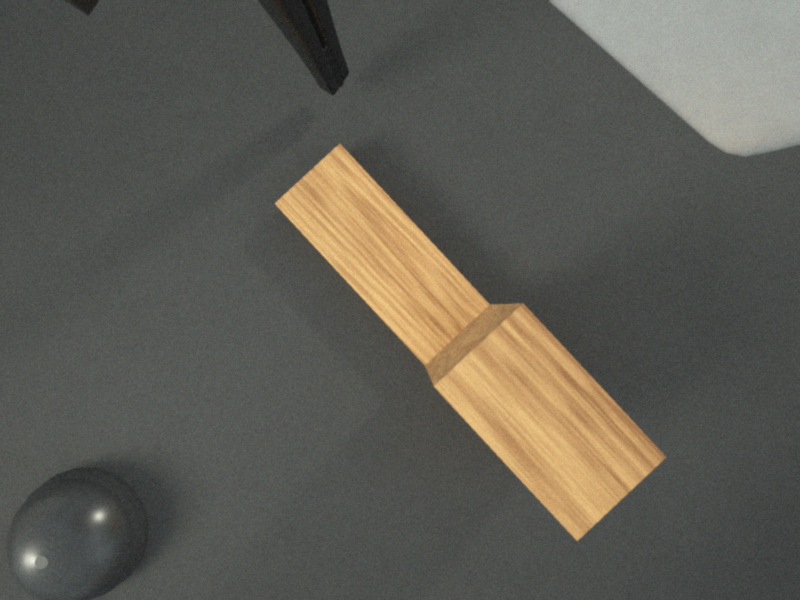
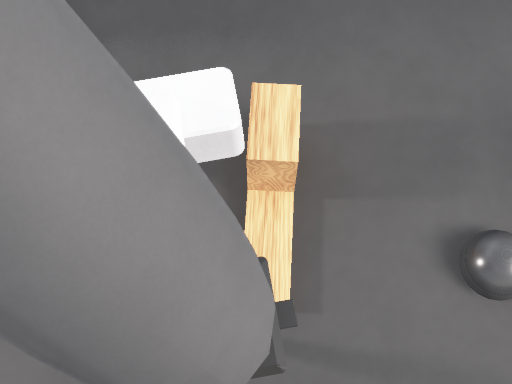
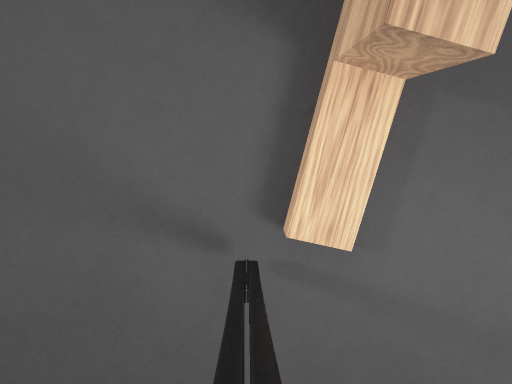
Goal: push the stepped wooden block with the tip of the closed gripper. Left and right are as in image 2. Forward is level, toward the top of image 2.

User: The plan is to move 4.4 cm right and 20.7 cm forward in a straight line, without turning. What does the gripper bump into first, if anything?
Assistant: The stepped wooden block
